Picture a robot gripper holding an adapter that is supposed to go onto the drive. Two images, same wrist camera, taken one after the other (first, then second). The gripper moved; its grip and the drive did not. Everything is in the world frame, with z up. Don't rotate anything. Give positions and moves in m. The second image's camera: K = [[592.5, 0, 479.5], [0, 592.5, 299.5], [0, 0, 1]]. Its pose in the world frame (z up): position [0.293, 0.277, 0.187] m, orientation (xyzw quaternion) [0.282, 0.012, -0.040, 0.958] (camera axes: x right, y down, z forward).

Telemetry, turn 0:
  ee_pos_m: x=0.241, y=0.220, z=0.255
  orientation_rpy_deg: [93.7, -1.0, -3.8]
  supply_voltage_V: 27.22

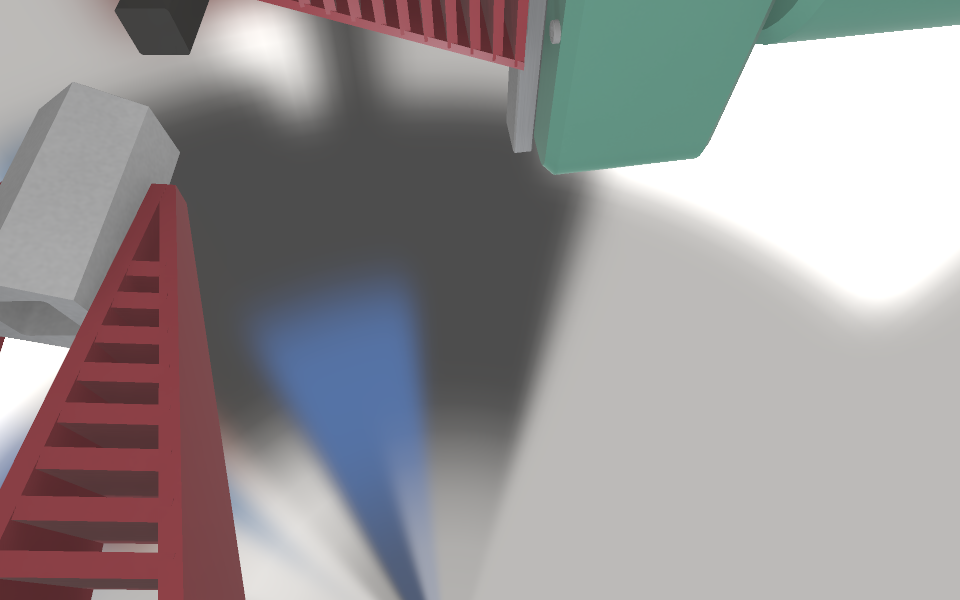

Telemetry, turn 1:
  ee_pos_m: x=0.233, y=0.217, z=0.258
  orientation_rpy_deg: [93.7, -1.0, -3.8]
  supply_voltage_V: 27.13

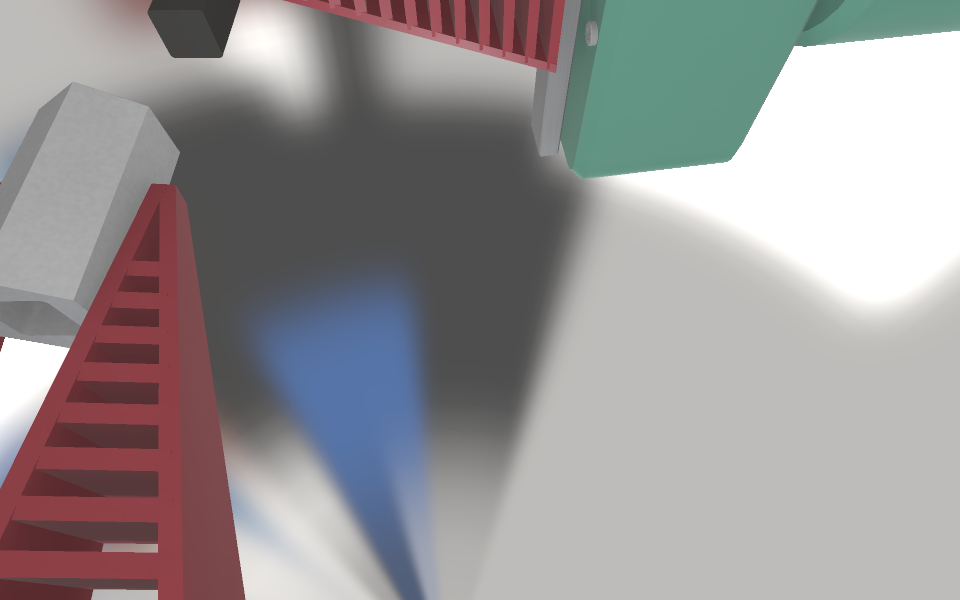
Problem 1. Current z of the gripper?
0.258 m
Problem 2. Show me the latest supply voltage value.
27.13 V
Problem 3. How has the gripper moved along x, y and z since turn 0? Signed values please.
x=-0.008, y=-0.003, z=0.003
